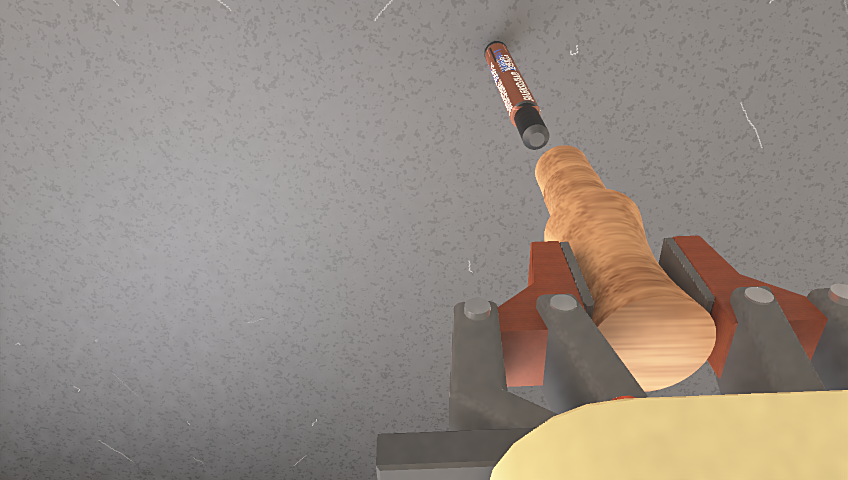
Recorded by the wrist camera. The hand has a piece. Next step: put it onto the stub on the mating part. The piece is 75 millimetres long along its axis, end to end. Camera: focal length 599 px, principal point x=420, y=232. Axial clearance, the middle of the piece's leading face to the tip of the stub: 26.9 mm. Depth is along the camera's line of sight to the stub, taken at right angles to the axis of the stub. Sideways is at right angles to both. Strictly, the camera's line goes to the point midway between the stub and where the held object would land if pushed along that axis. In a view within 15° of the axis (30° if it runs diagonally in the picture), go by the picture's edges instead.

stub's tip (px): x=537, y=139
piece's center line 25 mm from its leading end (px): x=582, y=211
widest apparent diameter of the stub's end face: 16 px
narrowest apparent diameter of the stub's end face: 14 px
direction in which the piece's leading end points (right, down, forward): [-0.02, -0.52, 0.85]
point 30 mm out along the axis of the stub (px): x=556, y=180
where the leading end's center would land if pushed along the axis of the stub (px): x=543, y=133
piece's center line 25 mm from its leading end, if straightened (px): x=582, y=211
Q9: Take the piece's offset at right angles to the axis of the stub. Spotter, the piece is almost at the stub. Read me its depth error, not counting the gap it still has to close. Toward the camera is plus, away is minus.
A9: +1 mm
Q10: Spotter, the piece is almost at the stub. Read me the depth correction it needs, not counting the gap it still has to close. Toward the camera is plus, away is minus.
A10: -1 mm
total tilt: 0°
